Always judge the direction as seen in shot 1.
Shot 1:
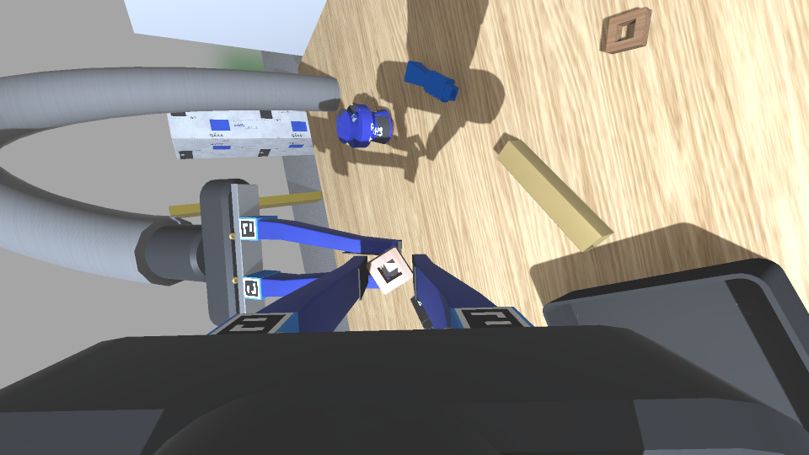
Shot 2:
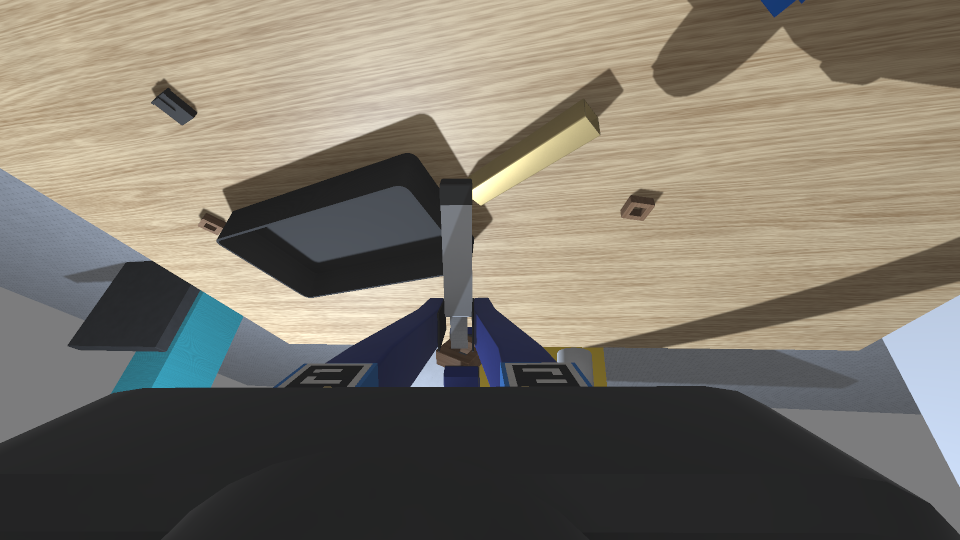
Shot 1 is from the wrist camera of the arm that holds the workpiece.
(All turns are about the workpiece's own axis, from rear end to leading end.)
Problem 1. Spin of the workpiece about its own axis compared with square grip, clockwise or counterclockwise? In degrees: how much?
Counterclockwise, 31 degrees
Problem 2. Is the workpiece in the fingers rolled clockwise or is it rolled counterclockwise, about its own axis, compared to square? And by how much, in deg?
Counterclockwise, 31 degrees
